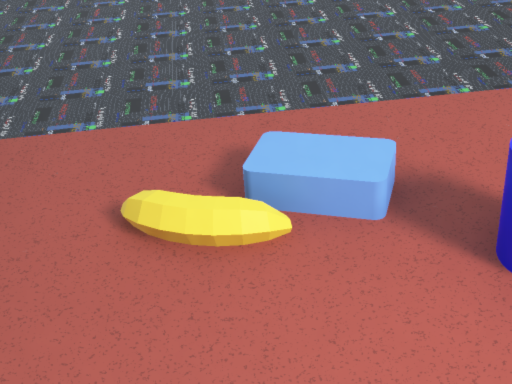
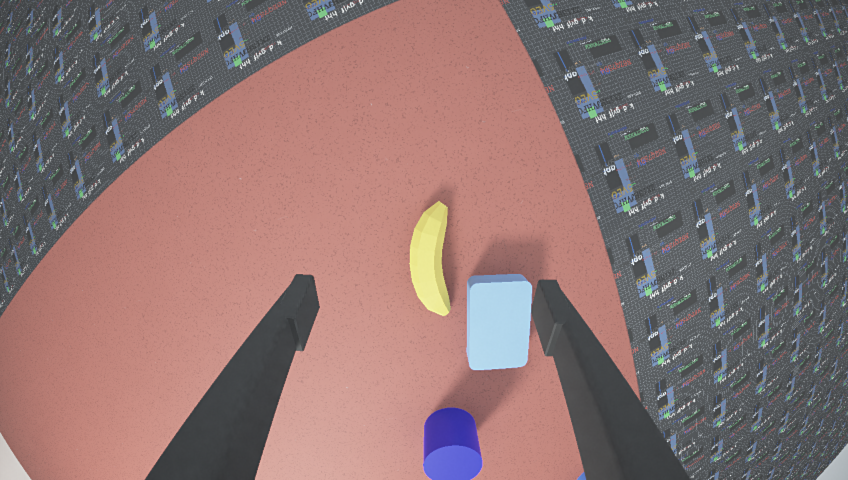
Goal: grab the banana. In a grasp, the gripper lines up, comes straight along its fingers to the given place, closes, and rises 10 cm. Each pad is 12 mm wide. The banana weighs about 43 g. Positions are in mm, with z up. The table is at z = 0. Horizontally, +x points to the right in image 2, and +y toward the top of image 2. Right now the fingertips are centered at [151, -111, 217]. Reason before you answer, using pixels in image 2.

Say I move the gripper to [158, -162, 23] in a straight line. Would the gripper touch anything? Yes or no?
Path of the gripper's tip: [425, 295] to [435, 281]
Height above the table: 217 mm to 23 mm
After 196 mm, a finger hits the bar of soap at [483, 288].
Answer: Yes
